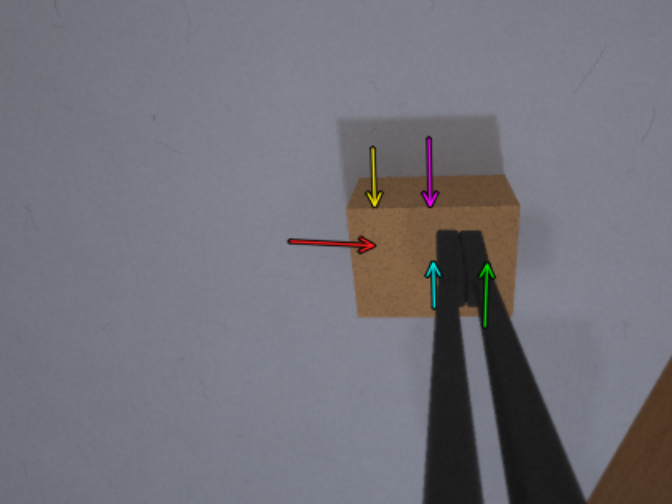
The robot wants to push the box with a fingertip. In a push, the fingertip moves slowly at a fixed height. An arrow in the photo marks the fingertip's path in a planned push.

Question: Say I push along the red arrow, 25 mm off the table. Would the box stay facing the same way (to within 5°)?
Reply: Yes

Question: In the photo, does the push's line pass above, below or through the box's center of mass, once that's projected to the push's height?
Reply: Through it

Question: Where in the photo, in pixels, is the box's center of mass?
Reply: (432, 244)

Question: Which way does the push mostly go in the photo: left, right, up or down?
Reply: right
